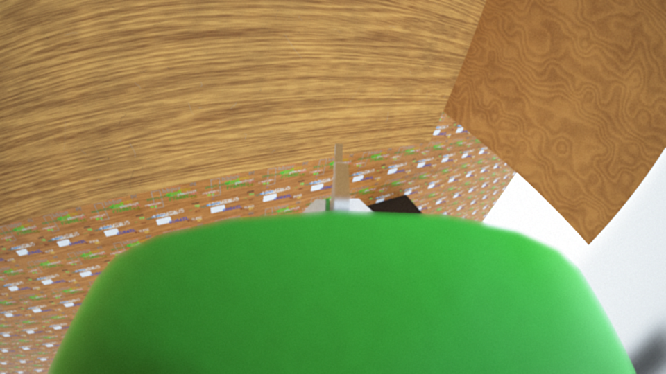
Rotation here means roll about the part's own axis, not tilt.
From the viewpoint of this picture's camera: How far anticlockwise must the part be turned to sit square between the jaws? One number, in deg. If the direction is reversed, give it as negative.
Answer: 7
